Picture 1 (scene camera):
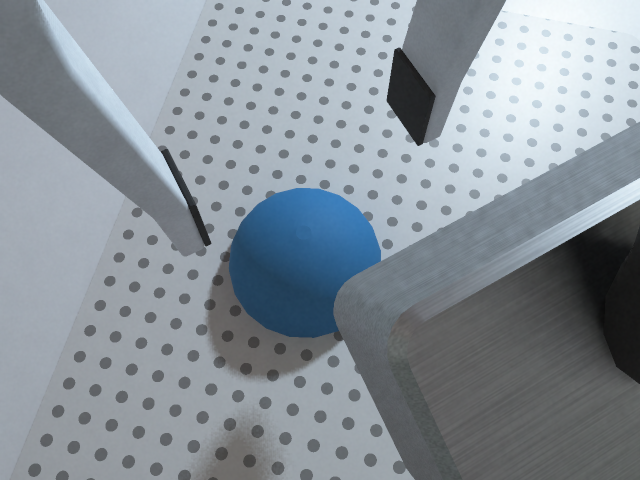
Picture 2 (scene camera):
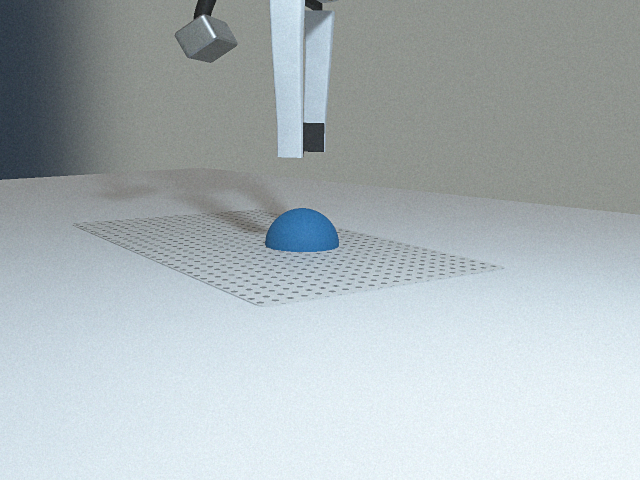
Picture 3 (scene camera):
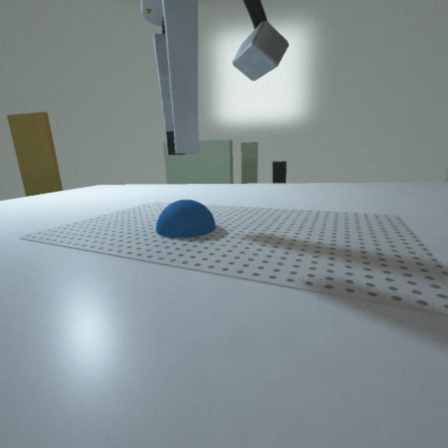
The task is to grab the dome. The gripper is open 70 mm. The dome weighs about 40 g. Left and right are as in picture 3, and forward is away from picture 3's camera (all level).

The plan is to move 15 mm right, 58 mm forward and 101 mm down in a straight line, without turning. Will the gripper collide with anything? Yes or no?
Yes
